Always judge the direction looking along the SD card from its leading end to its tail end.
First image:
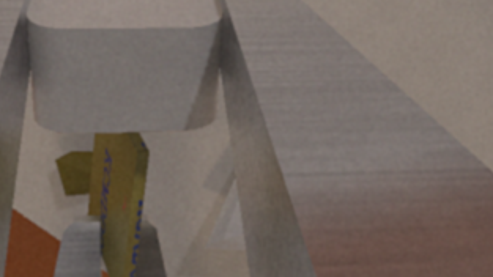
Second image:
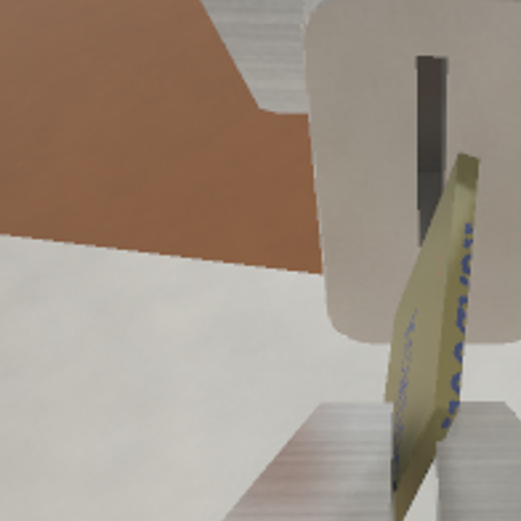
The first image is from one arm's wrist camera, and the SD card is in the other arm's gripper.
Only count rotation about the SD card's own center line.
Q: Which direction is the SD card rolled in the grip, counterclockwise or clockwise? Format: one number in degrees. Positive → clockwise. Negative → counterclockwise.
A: -16
